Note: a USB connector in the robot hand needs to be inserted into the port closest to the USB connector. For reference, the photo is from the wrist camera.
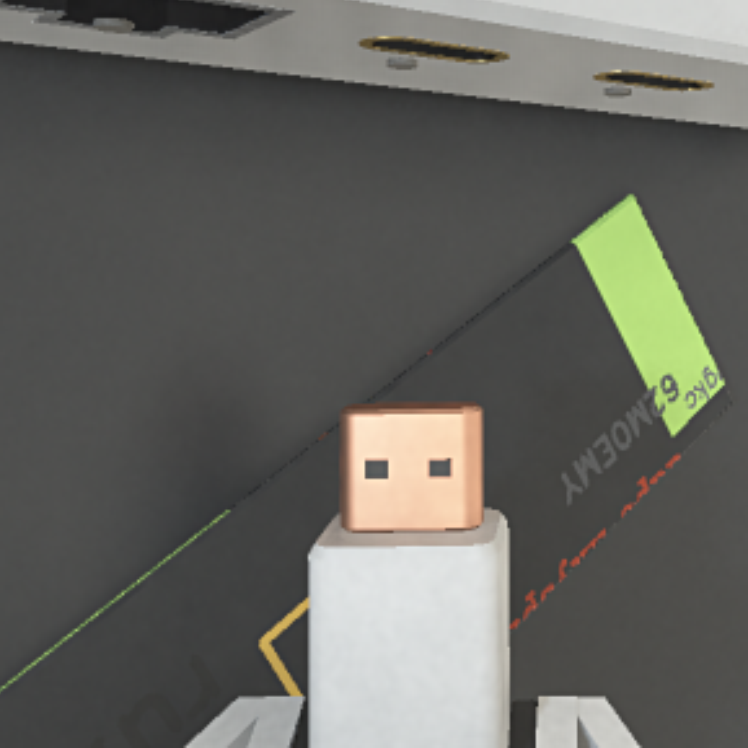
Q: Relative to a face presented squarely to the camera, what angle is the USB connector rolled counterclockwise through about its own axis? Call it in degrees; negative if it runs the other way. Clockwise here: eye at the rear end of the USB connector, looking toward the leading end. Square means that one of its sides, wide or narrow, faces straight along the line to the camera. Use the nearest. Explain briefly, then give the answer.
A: Across its leading end, its midline runs from (341, 406) to (481, 404)
Square to the camera, that would run from (339, 408) to (481, 402)
So it's rolled about 9° counterclockwise
Answer: 9
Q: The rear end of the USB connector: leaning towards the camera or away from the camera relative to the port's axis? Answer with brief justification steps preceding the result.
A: Leading end at (411, 405)
10 mm back along its center line: (412, 579)
If it were straight, that would be at (408, 584)
The difference has a component of 3.9 px away from the camera
At about 4.22 px/mm, that's 3.9 / 4.22 = 0.9 mm
Its rear end leans asin(0.9 / 10) = 5° that way, so its leading end points towards the camera
Answer: Away
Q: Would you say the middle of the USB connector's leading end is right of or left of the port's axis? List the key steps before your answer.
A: Leading end at (411, 405), port at (436, 50)
Gap along the axis ≈ 21.3 mm
Pushed straight in, it lands at (417, 48)
Its miss has a component of 19.0 px left
Scale that way ≈ 16.47 px/mm
Offset = 19.0 / 16.47 = 1.2 mm
Answer: Left
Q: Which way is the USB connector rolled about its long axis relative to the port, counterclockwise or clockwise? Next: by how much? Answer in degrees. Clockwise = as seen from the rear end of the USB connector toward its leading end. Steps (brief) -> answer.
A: Across its leading end, its midline runs from (341, 406) to (481, 404)
Matched to the port, that would run from (347, 415) to (470, 396)
So it's rolled about 38° counterclockwise
Answer: 38° counterclockwise
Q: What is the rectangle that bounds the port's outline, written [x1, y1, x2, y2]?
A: [371, 39, 497, 59]
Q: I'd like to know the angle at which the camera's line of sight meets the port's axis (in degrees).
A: 78
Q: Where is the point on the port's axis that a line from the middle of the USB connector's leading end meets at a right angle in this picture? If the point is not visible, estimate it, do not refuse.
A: (431, 404)
